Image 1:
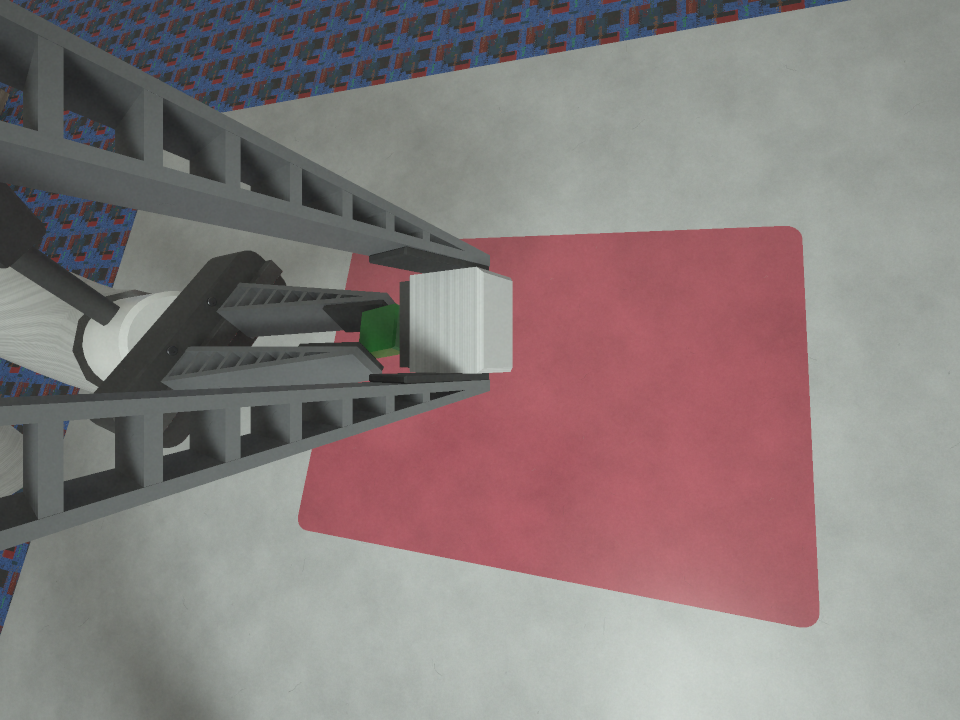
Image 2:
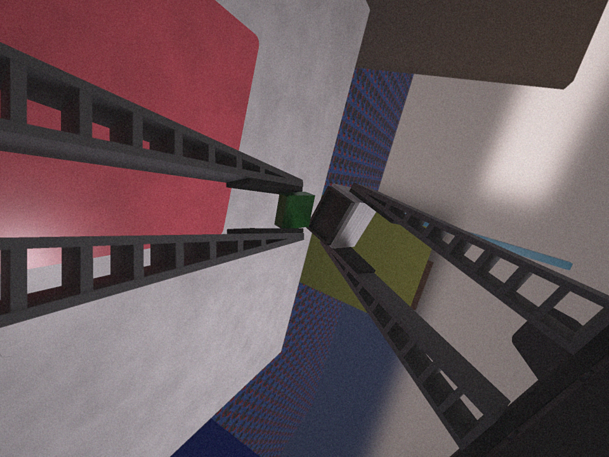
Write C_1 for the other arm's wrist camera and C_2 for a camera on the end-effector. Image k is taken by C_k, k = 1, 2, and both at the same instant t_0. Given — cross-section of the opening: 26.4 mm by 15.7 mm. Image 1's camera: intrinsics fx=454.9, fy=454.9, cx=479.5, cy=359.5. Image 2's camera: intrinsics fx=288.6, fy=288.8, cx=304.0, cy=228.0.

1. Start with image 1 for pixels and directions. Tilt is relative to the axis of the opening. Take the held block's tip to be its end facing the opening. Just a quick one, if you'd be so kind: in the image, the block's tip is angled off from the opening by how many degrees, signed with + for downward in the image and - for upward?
-7°

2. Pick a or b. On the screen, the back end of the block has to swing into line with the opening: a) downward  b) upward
b

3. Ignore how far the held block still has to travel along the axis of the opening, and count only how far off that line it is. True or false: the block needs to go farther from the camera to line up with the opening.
False

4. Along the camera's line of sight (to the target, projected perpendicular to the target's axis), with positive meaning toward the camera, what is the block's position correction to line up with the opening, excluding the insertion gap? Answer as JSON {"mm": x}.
{"mm": 5.6}

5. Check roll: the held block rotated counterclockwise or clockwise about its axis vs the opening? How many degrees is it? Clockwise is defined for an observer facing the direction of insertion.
Counterclockwise, 15°

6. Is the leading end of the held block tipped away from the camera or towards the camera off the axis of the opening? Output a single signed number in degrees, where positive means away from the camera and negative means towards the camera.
-1

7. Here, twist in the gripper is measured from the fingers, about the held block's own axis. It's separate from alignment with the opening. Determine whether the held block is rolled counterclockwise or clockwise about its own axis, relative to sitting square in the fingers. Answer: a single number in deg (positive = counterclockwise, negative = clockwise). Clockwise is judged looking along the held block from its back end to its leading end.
-22
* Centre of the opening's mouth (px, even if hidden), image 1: (417, 326)
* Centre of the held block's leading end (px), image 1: (402, 328)
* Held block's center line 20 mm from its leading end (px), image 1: (367, 335)
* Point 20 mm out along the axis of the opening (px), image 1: (377, 328)
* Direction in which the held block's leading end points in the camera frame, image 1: [0.83, -0.13, -0.55]
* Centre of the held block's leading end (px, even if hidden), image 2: (308, 209)
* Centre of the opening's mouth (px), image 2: (327, 215)
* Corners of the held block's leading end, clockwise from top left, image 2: (307, 193), (314, 196), (309, 224), (301, 221)
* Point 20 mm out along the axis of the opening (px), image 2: (305, 214)
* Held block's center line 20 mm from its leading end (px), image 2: (281, 210)
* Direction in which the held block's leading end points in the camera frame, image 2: [0.70, -0.09, 0.71]
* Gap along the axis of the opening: 12.4 mm
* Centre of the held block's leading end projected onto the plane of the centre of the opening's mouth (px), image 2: (320, 210)
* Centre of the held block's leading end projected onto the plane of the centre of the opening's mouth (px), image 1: (427, 326)

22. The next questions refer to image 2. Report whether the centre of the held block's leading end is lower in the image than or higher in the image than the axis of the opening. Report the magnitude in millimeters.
Higher, 3.0 mm

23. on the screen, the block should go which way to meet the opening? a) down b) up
a
